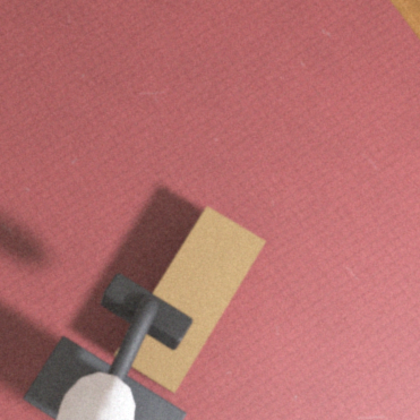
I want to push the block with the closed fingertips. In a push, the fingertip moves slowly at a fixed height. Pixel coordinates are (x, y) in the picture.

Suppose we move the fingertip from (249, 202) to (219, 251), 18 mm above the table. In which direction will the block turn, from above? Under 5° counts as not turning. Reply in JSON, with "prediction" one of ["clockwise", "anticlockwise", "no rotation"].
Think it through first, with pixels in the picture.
In the picture, it goes mostly down.
The center of mass is at (190, 300).
The push's line passes through the center of mass.
Pushing down, through the center of mass, slides it with almost no turn.
Answer: {"prediction": "no rotation"}
